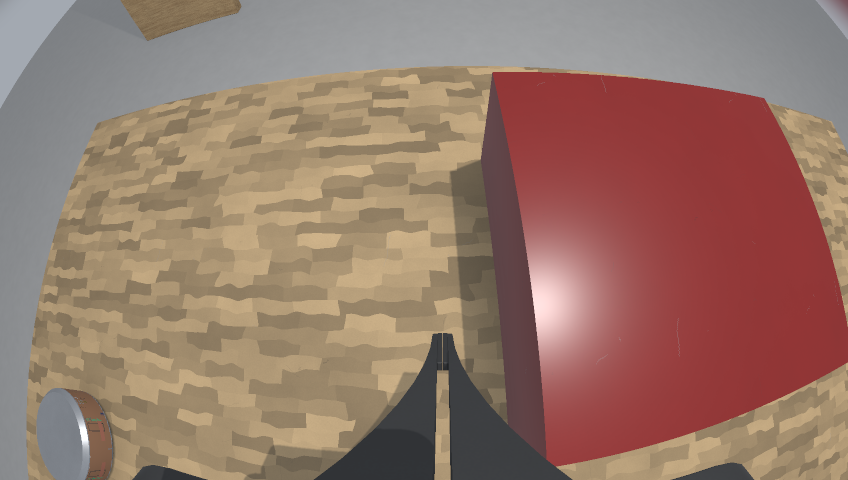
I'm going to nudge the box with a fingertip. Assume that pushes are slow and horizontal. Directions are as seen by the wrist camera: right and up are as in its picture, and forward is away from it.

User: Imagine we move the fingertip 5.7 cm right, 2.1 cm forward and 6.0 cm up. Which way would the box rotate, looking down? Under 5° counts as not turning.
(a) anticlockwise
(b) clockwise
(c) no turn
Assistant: b

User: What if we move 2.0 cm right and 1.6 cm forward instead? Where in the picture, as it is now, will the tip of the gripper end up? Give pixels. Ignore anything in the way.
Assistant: (481, 327)

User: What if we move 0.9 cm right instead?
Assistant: (462, 336)

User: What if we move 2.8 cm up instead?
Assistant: (442, 274)
